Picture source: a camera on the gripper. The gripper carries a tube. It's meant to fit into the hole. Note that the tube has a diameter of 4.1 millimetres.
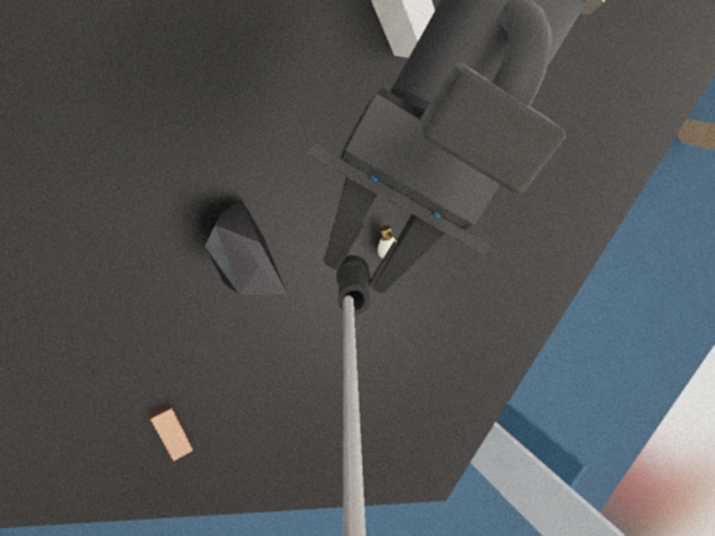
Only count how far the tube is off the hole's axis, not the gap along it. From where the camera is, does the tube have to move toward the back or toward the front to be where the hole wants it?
back
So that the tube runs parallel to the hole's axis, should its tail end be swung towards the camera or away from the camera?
Away
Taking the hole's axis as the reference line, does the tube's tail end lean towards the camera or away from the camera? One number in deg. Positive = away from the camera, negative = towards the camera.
-2
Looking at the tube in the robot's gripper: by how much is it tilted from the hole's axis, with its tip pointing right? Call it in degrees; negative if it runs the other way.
0
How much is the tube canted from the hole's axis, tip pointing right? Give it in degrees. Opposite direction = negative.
0
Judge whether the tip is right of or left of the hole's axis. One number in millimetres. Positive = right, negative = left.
-3
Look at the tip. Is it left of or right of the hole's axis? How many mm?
3 mm left
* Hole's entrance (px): (354, 300)
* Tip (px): (348, 300)
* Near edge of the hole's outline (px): (353, 290)
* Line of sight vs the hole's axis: 22 deg
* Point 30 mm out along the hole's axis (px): (355, 329)
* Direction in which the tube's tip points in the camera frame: [-0.03, -0.27, 0.96]
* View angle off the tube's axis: 19 deg
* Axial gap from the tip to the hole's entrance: 3 mm
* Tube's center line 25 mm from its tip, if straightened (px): (348, 324)
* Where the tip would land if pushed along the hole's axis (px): (348, 298)
